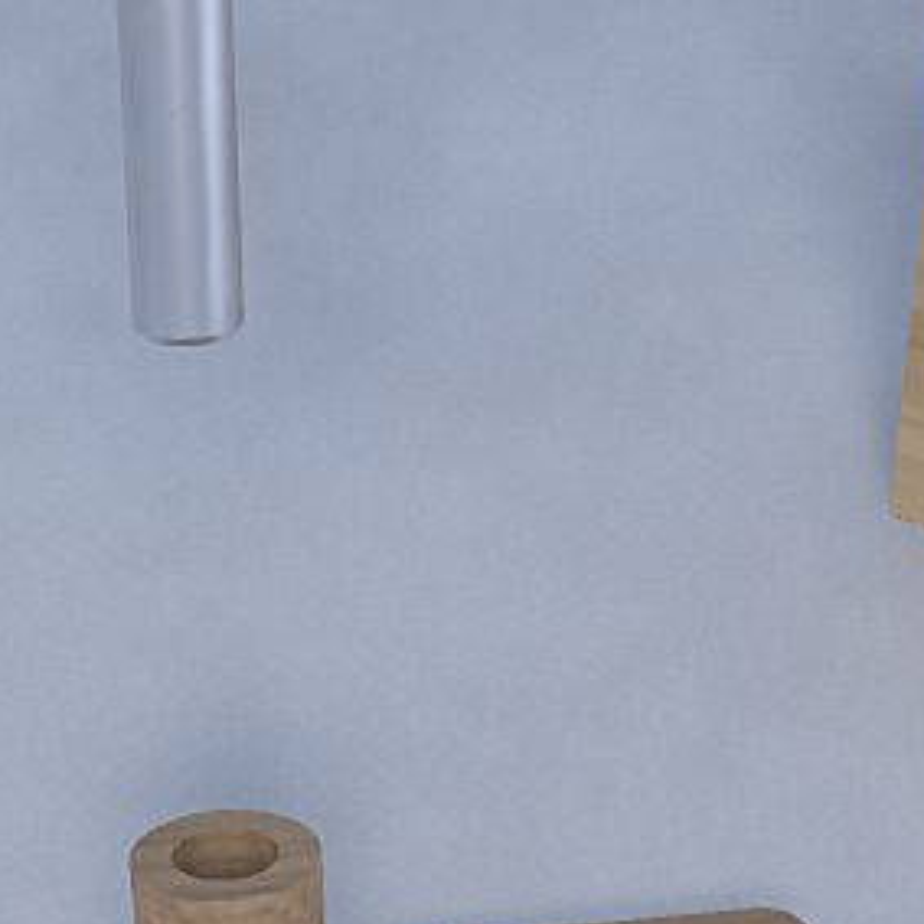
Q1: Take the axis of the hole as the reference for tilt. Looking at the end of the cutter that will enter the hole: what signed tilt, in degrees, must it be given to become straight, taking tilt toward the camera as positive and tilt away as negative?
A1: -4.3°

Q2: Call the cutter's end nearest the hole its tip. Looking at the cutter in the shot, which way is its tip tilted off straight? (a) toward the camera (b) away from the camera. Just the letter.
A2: a

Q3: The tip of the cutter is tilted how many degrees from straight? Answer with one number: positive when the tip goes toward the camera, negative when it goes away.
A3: +4.3°

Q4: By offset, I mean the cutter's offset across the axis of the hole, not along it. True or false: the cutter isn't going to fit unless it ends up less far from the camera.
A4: True

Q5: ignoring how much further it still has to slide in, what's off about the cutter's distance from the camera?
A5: it's too far

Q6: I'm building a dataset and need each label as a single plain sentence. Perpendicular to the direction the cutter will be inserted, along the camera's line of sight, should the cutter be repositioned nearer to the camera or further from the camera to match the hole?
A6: It should be repositioned nearer to the camera.
